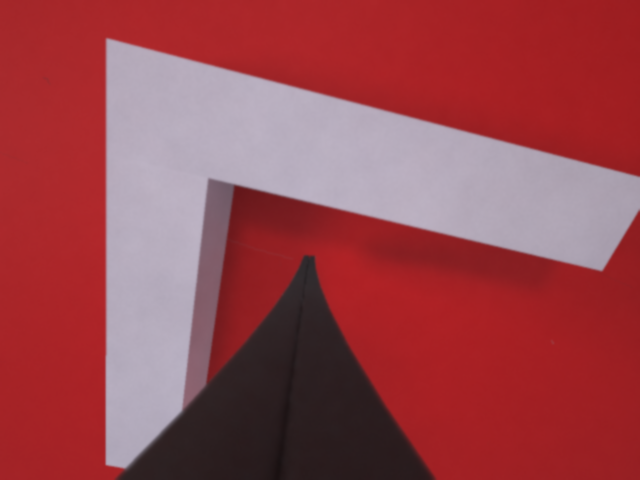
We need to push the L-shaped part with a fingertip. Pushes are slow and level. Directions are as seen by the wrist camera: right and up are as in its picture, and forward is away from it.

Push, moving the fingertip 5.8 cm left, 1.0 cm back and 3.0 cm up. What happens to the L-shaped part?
It slides along with almost no turn.
